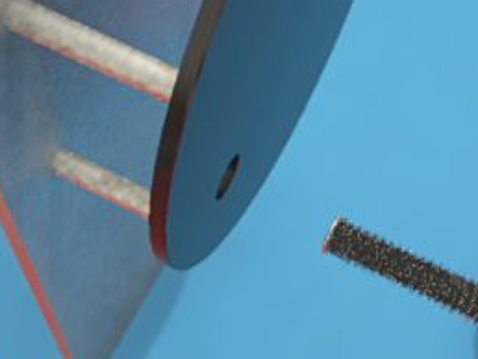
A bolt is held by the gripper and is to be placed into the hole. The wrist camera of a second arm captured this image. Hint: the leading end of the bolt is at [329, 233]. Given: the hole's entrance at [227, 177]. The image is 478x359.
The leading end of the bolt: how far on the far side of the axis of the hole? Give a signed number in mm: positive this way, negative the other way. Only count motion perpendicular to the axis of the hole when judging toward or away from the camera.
2.3
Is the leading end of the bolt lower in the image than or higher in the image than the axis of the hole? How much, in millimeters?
Lower, 1.1 mm
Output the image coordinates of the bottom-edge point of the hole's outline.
[216, 201]
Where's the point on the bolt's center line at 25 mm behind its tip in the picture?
[459, 294]
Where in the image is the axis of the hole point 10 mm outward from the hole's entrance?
[278, 201]
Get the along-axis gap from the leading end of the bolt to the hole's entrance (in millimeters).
20.4 mm
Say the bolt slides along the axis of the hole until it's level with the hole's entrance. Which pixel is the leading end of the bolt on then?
[227, 184]
